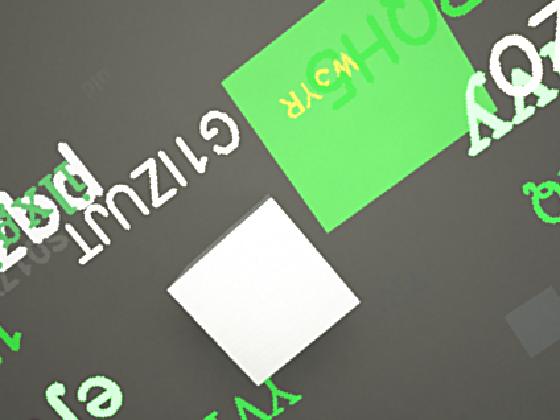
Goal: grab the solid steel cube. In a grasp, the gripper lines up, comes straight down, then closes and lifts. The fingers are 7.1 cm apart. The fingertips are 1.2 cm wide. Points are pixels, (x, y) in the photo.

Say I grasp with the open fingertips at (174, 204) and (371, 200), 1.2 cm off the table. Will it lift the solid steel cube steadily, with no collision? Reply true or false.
false
